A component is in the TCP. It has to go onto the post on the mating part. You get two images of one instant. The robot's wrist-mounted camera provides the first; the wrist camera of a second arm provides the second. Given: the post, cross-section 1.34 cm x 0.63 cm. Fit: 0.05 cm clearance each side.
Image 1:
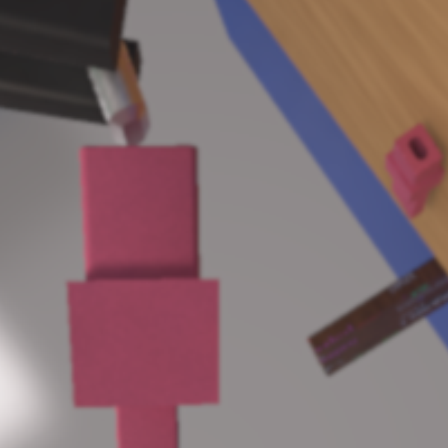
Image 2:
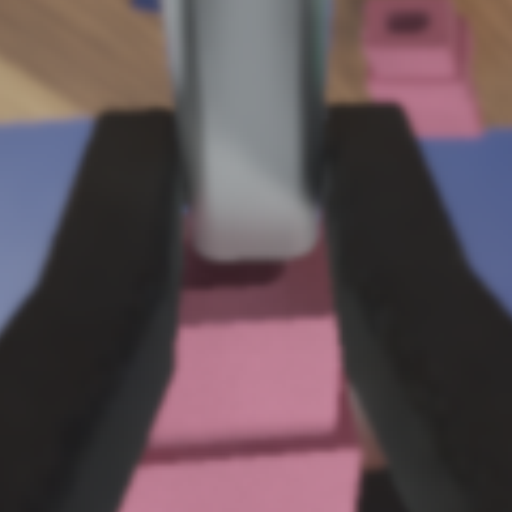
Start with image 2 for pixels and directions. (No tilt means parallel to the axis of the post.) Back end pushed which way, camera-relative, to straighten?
Away from the camera.
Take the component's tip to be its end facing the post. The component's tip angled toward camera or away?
away
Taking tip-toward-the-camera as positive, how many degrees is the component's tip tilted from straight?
-20 degrees
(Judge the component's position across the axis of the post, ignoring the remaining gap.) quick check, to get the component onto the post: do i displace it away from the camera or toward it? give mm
away from the camera, 1 mm
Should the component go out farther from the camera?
Yes
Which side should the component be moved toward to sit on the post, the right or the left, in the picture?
right
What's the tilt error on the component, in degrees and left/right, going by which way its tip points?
2° right
